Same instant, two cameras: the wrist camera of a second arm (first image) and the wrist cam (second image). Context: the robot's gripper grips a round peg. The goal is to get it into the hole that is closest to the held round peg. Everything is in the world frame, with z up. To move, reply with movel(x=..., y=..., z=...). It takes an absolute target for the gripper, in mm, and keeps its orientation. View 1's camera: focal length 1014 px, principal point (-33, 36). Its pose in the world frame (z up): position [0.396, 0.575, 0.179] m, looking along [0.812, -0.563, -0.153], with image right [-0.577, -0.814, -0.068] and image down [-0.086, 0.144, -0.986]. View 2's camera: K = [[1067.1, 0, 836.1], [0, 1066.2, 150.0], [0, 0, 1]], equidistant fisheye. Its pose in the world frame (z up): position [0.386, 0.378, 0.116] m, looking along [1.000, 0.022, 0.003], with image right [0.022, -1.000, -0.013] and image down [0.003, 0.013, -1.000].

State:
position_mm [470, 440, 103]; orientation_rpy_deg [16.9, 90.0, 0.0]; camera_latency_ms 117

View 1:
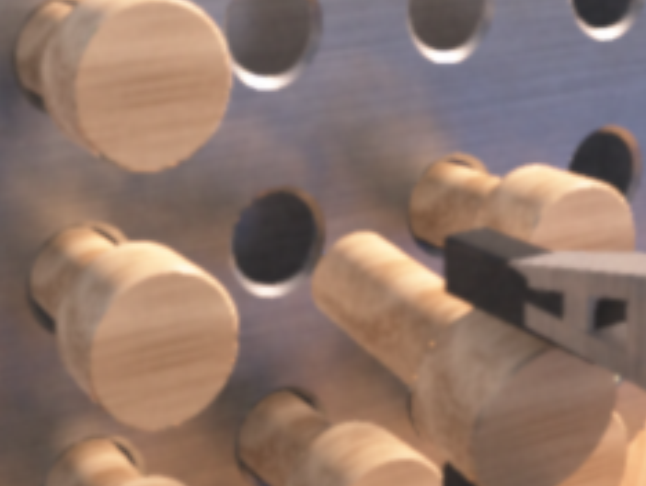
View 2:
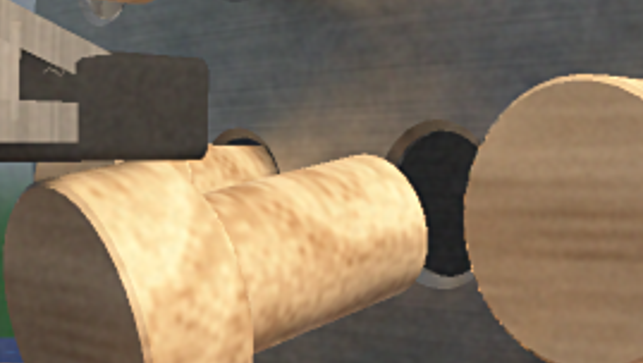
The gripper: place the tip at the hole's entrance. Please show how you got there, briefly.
Now at [470, 440, 103]
Move by [14, -1, 1]
x: 470 + 14 = 484
y: 440 - 1 = 439
z: 103 + 1 = 104
=> movel(x=484, y=439, z=104)

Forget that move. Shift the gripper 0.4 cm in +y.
movel(x=470, y=444, z=103)

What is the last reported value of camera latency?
117 ms
